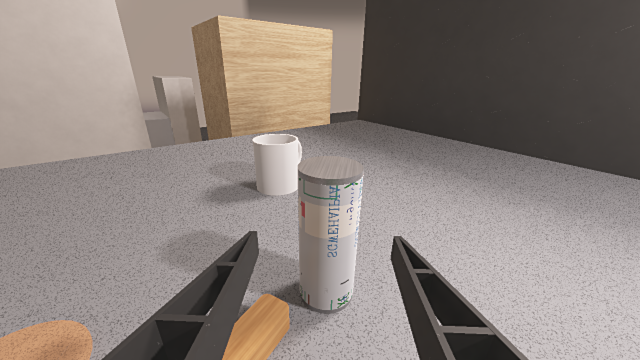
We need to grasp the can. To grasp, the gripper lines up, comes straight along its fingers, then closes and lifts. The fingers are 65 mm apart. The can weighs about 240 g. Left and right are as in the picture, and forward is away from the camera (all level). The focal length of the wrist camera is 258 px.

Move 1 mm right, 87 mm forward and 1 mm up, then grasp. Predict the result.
It's held firmly, and lifts cleanly.

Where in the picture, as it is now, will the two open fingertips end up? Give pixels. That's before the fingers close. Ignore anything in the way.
[283, 174] and [365, 176]

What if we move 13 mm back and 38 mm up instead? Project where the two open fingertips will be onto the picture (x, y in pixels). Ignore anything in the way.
[243, 181] and [413, 186]

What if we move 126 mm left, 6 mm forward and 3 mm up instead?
[10, 226] and [137, 231]

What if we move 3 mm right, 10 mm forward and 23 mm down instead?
[270, 265] and [387, 270]

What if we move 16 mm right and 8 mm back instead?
[288, 254] and [431, 259]
